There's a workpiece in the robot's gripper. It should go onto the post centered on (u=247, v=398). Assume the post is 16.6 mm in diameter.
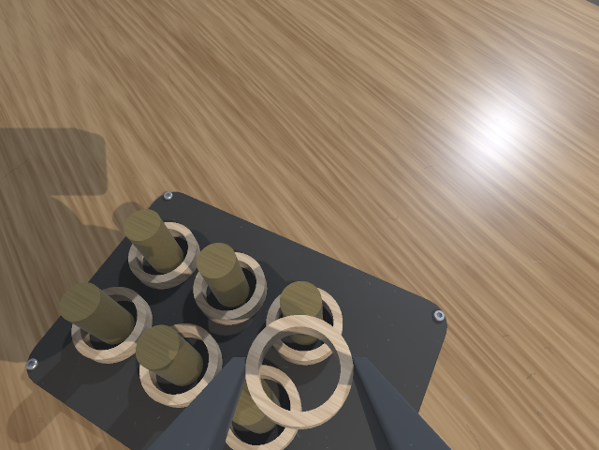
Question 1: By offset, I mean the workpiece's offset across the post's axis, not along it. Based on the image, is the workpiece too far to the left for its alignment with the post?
No

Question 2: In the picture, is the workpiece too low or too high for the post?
It's too high in the picture.

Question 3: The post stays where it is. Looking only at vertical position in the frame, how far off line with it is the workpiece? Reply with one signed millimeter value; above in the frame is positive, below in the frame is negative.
+6.5 mm
